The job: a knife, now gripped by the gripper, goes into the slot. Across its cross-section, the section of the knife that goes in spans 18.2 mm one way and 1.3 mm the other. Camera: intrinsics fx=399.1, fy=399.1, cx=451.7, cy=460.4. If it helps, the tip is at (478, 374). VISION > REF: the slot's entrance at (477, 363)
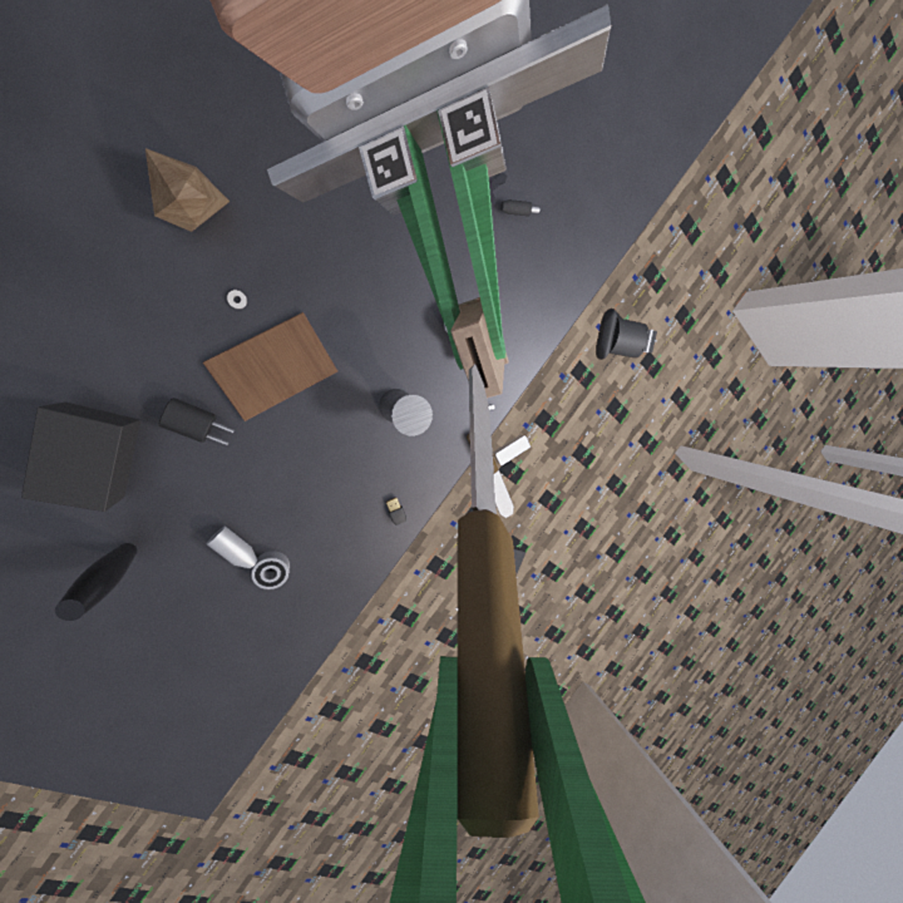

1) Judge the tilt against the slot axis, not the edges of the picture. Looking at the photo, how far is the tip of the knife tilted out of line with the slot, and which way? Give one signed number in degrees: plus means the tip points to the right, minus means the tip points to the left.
-10°
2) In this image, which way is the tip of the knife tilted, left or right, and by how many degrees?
Left, 10 degrees
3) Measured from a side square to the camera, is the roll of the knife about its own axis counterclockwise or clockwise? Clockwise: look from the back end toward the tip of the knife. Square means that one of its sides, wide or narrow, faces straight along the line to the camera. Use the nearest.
Counterclockwise
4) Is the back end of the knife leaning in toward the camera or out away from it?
away
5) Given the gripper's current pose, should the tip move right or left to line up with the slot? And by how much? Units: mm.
1.3 mm left
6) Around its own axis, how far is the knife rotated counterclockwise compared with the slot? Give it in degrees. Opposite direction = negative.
0
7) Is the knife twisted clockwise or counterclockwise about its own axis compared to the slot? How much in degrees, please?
0 degrees
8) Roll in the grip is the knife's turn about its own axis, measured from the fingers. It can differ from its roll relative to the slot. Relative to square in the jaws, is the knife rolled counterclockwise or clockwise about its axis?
Counterclockwise
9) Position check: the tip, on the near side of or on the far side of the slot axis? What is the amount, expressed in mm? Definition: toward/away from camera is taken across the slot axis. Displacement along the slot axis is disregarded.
2.1 mm to the far side
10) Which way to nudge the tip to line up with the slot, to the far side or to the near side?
Near side
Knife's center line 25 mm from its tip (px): (481, 425)
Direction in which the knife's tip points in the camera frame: [0.01, -0.77, 0.64]
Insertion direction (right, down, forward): [0.13, -0.53, 0.83]
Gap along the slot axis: 4.7 mm
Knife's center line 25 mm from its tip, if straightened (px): (472, 404)
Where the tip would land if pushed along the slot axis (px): (479, 370)
